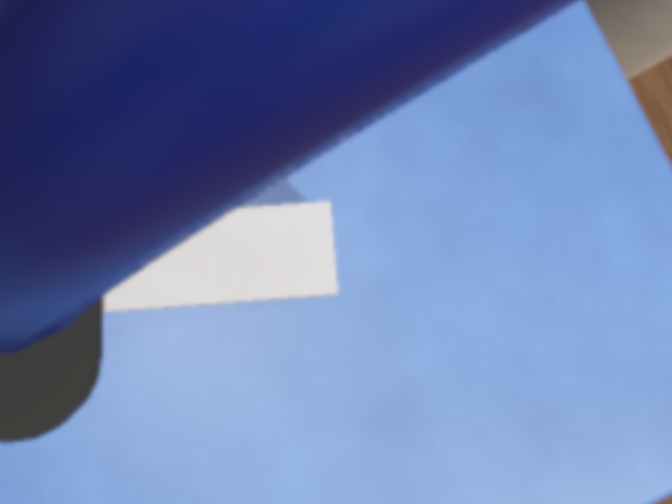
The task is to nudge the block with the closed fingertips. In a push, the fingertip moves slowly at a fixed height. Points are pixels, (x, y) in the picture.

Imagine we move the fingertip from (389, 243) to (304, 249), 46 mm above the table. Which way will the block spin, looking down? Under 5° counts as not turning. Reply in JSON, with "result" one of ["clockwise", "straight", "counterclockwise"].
{"result": "straight"}

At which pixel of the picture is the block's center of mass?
(211, 259)

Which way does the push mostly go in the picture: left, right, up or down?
left
